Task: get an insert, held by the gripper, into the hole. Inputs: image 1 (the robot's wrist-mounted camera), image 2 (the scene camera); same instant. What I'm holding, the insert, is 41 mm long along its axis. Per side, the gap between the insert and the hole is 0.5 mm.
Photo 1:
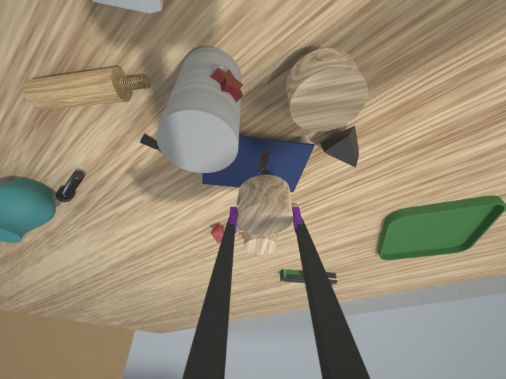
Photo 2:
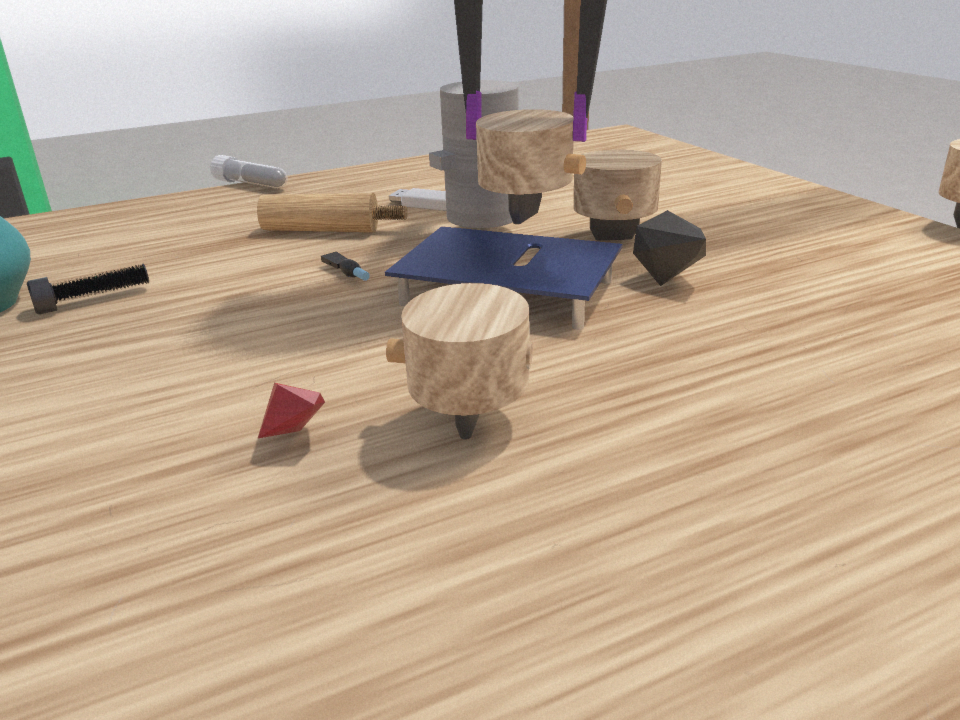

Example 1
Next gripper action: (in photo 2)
Turn the insert 9 degrees counterclockwise, as seen from its tail end. Then push it straight in.
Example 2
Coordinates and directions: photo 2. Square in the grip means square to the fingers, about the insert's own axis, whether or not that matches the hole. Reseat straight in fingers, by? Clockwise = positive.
-17°
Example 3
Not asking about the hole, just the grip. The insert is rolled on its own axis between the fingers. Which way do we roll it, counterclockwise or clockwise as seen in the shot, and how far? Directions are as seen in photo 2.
Counterclockwise, 17°
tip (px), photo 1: [263, 177]
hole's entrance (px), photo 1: [263, 162]
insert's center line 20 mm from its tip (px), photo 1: [263, 196]
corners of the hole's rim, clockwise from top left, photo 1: [262, 150], [269, 151], [263, 173], [257, 172]
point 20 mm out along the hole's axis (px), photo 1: [263, 179]
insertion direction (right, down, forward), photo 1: [0.00, -0.78, 0.63]
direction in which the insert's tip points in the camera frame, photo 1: [0.00, -0.78, 0.63]
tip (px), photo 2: [525, 217]
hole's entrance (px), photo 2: [527, 254]
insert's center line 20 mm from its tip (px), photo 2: [525, 171]
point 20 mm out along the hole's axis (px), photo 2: [526, 210]
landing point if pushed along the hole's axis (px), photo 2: [526, 254]
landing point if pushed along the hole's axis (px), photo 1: [262, 162]
